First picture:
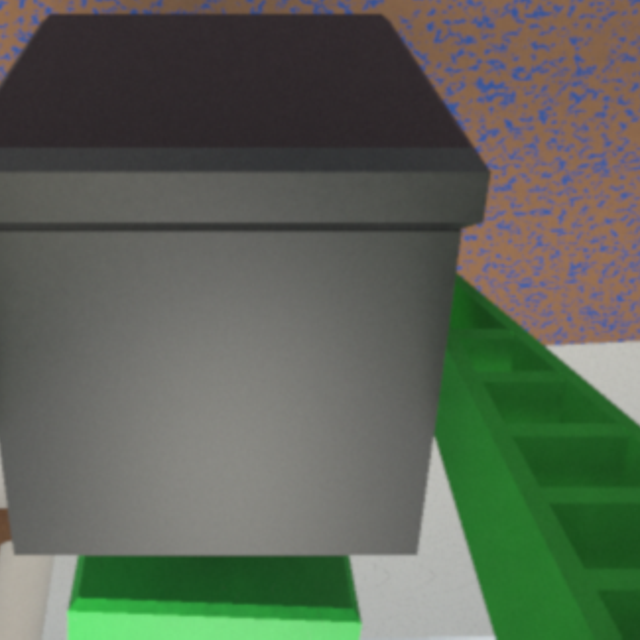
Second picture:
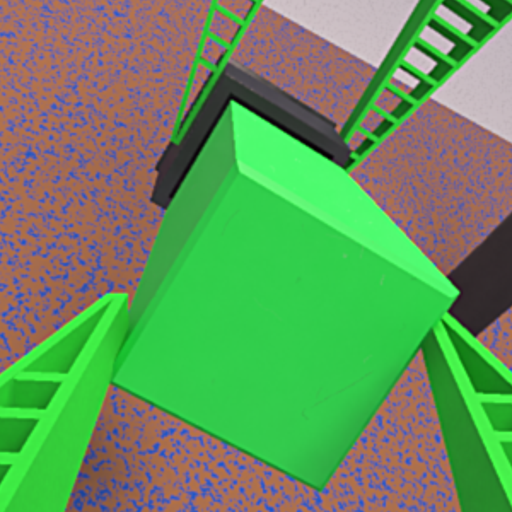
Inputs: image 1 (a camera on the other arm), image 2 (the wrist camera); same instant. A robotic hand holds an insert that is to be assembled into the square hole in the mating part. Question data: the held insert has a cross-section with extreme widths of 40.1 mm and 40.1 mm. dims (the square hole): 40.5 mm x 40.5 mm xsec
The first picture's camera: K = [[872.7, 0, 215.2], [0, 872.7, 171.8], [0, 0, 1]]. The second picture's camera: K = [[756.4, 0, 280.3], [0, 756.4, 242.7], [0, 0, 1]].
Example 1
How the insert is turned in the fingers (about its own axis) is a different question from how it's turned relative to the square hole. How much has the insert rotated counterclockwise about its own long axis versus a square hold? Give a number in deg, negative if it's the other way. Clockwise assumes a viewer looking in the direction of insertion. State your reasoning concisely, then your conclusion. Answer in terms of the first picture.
Across its tip, its midline runs from (95, 498) to (335, 508)
Square in the fingers, that would run from (116, 459) to (327, 553)
So it's rolled about 29° clockwise
=> -29
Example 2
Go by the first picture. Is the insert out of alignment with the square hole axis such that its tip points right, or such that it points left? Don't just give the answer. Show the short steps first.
Tip at (215, 503)
20 mm back along its center line: (208, 598)
If it were straight, that would be at (215, 592)
The difference has a component of 6.5 px left
At about 6.03 px/mm, that's 6.5 / 6.03 = 1.1 mm
Its back end leans asin(1.1 / 20) = 3° that way, so its tip points right
=> right
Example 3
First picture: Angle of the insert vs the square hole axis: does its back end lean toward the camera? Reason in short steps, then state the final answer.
Tip at (215, 503)
20 mm back along its center line: (208, 598)
If it were straight, that would be at (215, 592)
The difference has a component of 6.2 px toward the camera
At about 5.22 px/mm, that's 6.2 / 5.22 = 1.2 mm
Its back end leans asin(1.2 / 20) = 3° that way, so its tip points away from the camera
=> yes
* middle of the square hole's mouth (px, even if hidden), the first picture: (215, 419)
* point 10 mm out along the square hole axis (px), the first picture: (215, 470)
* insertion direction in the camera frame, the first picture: [0.00, -0.90, -0.43]
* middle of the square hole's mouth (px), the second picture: (251, 176)
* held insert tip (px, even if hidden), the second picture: (253, 189)
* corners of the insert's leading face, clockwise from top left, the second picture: (232, 105), (336, 169), (273, 268), (171, 209)
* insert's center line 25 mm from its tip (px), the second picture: (256, 205)
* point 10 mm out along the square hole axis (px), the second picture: (252, 184)
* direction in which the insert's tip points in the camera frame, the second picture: [-0.07, -0.25, 0.97]
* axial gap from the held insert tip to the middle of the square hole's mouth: 16.8 mm
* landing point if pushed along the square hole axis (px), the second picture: (251, 176)
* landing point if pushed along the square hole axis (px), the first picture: (215, 419)
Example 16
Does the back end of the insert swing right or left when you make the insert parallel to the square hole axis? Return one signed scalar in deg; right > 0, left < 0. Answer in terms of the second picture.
1
